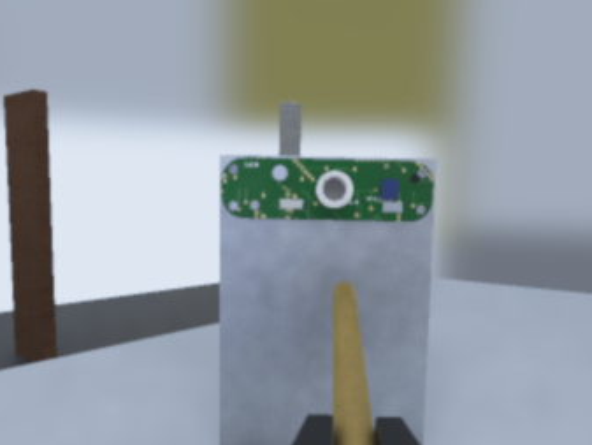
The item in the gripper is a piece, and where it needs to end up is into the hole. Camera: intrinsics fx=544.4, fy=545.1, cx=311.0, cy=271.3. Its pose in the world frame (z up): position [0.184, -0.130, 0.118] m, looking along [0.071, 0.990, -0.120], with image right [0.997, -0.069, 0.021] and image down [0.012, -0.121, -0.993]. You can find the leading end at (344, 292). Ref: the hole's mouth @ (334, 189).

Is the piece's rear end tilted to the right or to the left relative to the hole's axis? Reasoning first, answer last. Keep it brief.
Leading end at (344, 292)
50 mm back along its center line: (346, 336)
If it were straight, that would be at (352, 316)
The difference has a component of 5.5 px to the left
At about 3.07 px/mm, that's 5.5 / 3.07 = 1.8 mm
Its rear end leans asin(1.8 / 50) = 2° that way, so its leading end points to the right
So: Left
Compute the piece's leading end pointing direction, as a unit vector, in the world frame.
[0.10, 0.98, 0.14]
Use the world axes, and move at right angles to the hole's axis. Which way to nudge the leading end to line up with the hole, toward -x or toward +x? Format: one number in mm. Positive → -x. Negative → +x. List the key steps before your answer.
Move to the right ≈ -3.8 mm, along [1.00, -0.07, 0.02]
Move toward the bottom of the picture ≈ -42.4 mm, along [0.02, 0.00, -1.00]
x: -3.8 × 1.0 + -42.4 × 0.02 = -4.6 mm
So: 4.6
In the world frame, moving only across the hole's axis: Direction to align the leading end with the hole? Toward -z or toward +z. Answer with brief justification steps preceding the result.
Move to the right ≈ -3.8 mm, along [1.00, -0.07, 0.02]
Move toward the bottom of the picture ≈ -42.4 mm, along [0.02, 0.00, -1.00]
z: -3.8 × 0.02 + -42.4 × -1.0 = 42.3 mm
So: +z
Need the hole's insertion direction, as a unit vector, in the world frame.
[0.07, 1.00, 0.00]
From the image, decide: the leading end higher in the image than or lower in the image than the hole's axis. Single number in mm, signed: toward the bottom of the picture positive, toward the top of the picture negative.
42.4
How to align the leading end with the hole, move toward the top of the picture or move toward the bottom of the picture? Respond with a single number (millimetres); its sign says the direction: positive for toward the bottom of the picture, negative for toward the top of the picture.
-42.4
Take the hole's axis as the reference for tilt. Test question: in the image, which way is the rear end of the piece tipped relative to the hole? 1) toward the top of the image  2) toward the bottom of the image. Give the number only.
2
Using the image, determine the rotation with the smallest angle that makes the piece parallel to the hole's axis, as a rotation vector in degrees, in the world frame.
[-8, 1, 2]
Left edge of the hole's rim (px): (323, 189)
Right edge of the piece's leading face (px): (355, 292)
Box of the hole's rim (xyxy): [323, 177, 346, 201]
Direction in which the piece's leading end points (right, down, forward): [0.04, -0.26, 0.97]
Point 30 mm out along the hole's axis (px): (337, 186)
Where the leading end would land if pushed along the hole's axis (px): (343, 289)
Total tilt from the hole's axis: 8 degrees
